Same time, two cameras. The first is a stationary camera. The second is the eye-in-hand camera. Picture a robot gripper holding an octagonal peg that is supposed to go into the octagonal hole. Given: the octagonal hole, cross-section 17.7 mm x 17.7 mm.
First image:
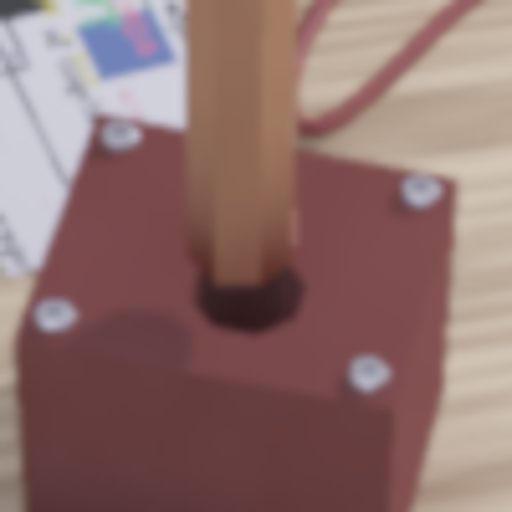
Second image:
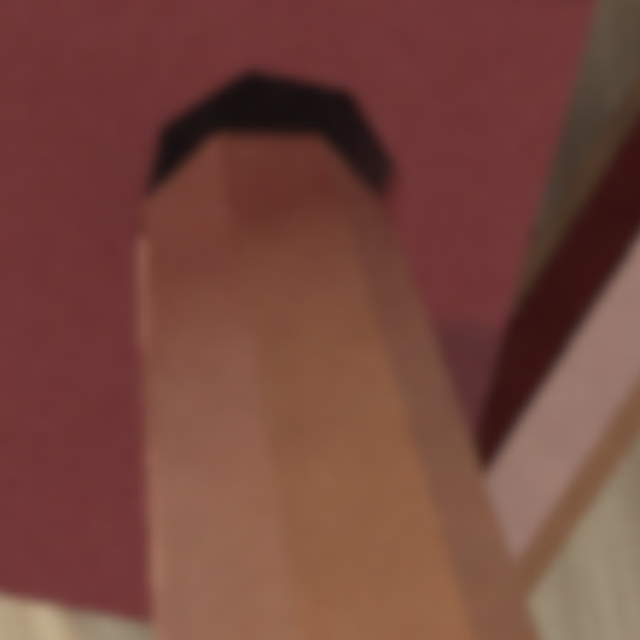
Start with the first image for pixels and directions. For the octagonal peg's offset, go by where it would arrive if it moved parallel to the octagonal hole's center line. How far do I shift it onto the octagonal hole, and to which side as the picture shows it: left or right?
1 mm to the right

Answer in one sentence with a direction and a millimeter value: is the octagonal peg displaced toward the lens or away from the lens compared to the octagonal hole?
It is displaced 1 mm away from the lens.
